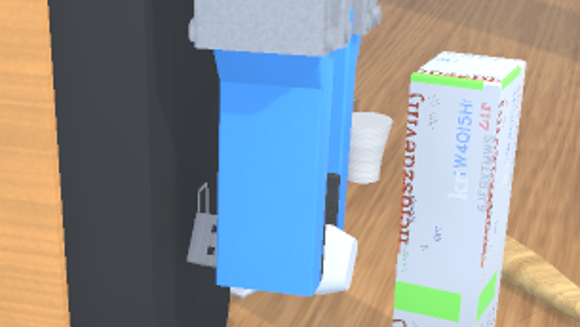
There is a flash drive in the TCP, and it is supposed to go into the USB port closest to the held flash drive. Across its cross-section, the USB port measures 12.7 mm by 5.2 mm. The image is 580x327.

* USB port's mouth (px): (202, 213)
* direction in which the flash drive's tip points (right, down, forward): [-0.92, -0.17, 0.35]
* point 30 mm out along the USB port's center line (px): (321, 228)
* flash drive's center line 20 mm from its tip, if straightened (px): (274, 248)
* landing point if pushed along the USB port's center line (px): (192, 237)

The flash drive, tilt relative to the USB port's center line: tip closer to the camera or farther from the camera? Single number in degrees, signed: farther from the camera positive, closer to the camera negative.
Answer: 4.1

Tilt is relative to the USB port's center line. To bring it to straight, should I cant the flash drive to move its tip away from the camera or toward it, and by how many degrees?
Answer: Tip toward the camera, 4.1°

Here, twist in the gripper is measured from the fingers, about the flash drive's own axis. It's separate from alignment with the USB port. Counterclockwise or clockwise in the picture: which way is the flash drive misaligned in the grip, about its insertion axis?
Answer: clockwise

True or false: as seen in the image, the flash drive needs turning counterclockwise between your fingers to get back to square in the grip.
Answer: True

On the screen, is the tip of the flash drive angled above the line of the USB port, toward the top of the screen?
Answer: Yes

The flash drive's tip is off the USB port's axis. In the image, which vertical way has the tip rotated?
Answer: Up

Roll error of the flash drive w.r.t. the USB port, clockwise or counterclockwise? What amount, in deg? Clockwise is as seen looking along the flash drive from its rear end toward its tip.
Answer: 31.0 degrees clockwise

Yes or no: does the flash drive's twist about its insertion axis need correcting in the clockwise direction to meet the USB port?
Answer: No

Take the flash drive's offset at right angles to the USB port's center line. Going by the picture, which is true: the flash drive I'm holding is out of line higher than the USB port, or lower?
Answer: lower

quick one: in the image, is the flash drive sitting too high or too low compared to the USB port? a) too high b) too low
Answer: b

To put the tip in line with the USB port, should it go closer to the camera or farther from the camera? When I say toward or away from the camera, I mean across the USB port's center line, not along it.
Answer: farther
